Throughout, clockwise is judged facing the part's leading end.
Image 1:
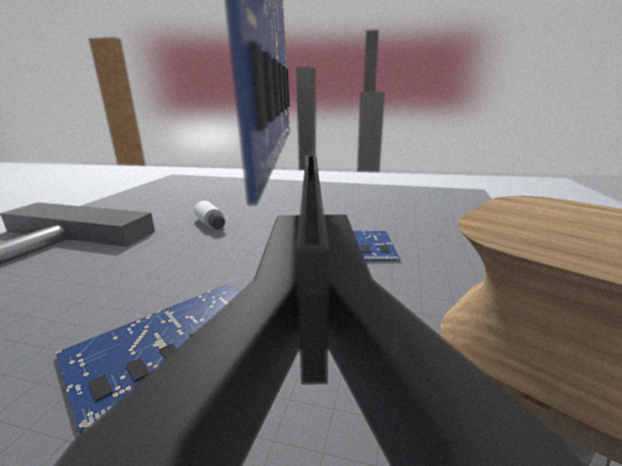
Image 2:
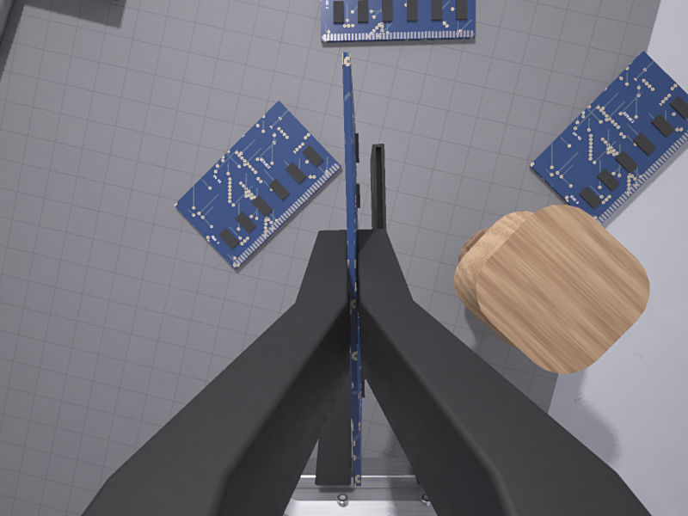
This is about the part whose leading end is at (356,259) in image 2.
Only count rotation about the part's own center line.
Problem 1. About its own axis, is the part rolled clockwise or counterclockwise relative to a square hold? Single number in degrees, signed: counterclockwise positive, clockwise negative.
0

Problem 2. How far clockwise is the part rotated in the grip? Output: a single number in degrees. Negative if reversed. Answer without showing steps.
0
